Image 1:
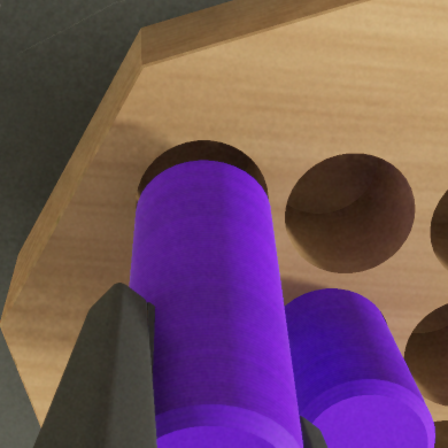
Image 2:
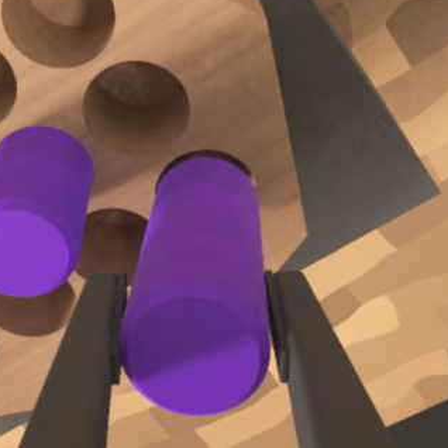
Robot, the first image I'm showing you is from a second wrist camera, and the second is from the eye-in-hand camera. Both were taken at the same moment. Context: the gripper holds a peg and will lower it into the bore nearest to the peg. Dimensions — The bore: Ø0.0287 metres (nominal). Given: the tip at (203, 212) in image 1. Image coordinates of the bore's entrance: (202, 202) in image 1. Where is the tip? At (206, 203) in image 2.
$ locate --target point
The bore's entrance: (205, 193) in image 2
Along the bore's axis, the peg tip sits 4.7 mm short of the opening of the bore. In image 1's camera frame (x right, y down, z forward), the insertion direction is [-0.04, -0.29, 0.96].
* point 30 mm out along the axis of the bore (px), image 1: (213, 269)
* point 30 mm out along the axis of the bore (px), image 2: (211, 263)
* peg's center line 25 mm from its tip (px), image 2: (202, 246)
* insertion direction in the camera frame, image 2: [0.00, -0.40, 0.92]
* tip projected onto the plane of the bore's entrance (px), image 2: (205, 193)
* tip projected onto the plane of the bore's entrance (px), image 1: (201, 202)

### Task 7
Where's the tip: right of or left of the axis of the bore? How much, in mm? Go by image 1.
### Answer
0 mm

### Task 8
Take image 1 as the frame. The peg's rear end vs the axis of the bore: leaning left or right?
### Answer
left

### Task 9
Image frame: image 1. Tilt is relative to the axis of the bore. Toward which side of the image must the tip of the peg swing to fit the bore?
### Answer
Left

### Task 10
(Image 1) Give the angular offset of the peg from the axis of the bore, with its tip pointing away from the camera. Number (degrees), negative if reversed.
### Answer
-10

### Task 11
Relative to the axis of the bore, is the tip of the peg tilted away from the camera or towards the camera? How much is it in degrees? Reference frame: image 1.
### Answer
10° towards
